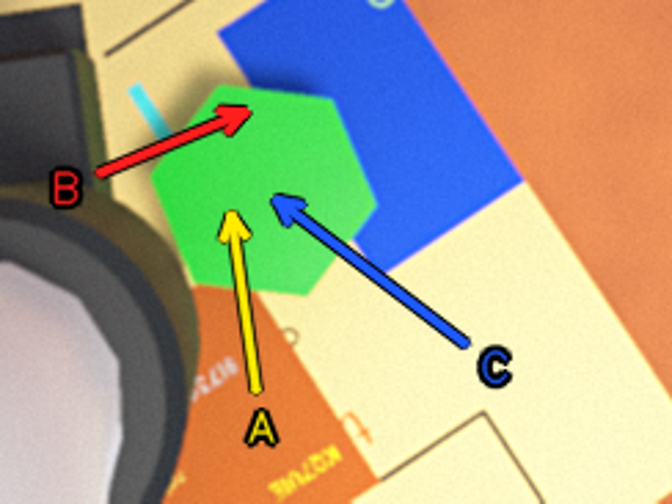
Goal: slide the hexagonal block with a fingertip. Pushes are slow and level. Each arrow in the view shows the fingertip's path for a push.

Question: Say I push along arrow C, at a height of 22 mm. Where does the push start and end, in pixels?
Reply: From (464, 343) to (277, 200)

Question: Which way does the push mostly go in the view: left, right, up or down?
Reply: left

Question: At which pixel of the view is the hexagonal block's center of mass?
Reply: (262, 189)

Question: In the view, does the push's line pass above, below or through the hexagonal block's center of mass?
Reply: Through it

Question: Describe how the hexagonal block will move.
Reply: It slides along with almost no turn.
